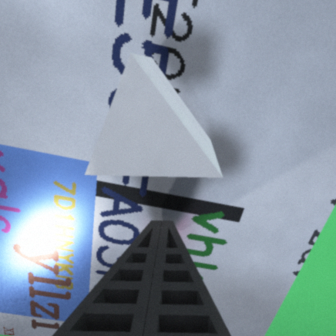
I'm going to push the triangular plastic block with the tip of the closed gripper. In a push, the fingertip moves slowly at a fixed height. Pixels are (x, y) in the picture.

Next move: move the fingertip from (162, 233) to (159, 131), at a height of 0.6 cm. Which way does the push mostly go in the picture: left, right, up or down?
up

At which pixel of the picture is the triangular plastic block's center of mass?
(155, 124)

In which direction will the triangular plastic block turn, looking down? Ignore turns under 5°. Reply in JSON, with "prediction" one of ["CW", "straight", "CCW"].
{"prediction": "straight"}
